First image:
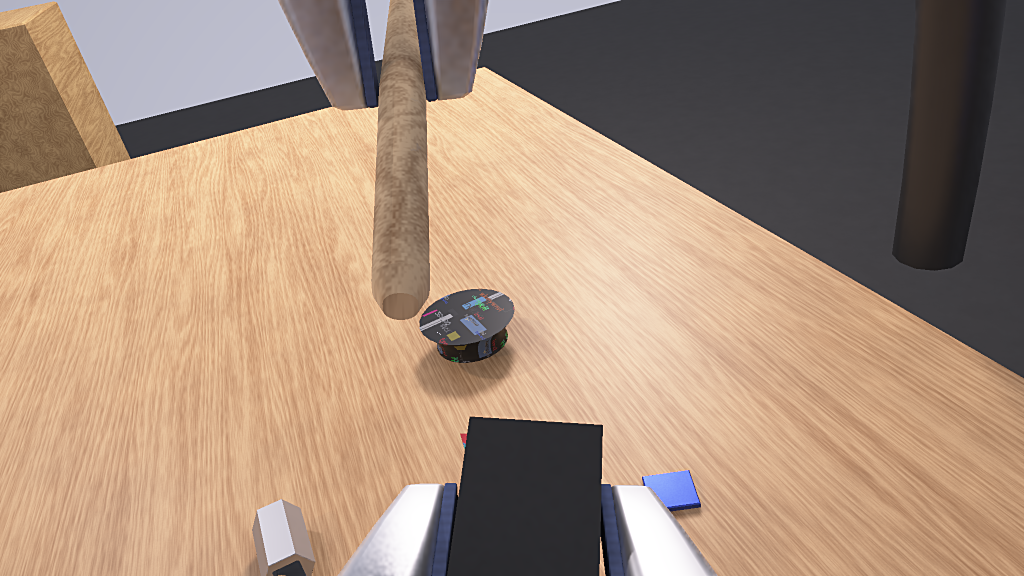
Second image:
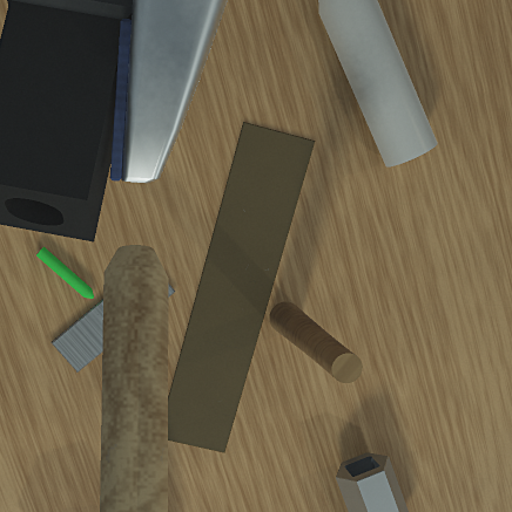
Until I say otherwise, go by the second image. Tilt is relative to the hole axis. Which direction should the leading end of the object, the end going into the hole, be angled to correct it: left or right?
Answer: right
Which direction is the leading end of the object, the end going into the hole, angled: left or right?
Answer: left
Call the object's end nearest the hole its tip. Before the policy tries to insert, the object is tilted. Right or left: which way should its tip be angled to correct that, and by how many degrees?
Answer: Right, 10 degrees
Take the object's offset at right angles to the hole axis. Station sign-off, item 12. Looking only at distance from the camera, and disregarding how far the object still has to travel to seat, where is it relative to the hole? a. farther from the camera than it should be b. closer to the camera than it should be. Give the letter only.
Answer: b
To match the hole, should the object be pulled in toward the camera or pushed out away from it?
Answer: Pushed out
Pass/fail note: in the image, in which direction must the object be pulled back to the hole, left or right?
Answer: Left
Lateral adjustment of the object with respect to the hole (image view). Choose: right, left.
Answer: Left
